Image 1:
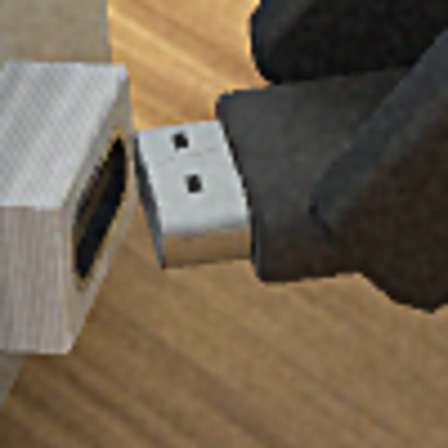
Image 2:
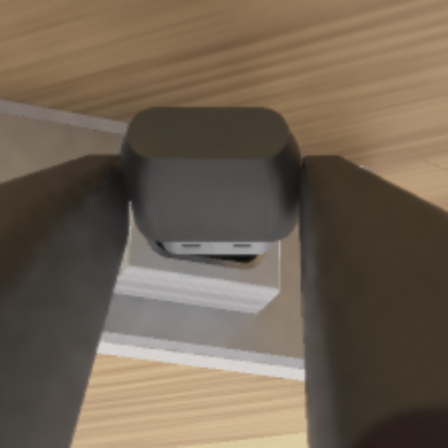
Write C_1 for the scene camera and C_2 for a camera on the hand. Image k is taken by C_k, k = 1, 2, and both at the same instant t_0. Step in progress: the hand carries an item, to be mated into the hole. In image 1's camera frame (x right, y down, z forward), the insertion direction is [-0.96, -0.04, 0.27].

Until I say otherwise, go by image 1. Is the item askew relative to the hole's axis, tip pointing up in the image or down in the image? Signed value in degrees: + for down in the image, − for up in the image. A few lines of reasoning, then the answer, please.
Tip at (146, 199)
10 mm back along its center line: (271, 182)
If it were straight, that would be at (270, 206)
The difference has a component of 23.7 px up in the image
At about 12.76 px/mm, that's 23.7 / 12.76 = 1.9 mm
Its rear end leans asin(1.9 / 10) = 11° that way, so its tip points down in the image
Answer: +11

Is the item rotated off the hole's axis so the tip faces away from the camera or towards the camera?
Towards

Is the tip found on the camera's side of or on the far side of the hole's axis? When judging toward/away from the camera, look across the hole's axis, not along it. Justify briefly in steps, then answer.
Image 1: tip at (146, 199), hole at (100, 206)
Image 2: tip at (218, 236), hole at (206, 238)
Let g be the gap along the axis, d the offset away from image 1's camera, and s the offset downward in image 1
s ≈ -0.8 mm
In image 1 it looks 3.5 mm out along the axis: 0.97 g + 0.24 d = 3.5
In image 2 it looks 1.1 mm across the axis (right is positive): -1.0 d - 0.09 s = 1.1
Solving: g = 3.9 mm, d = -1.0 mm
Answer: Camera's side
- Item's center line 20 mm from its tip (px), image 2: (212, 176)
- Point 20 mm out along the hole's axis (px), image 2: (252, 183)
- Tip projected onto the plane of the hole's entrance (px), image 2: (209, 246)
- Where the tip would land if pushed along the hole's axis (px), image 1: (97, 197)
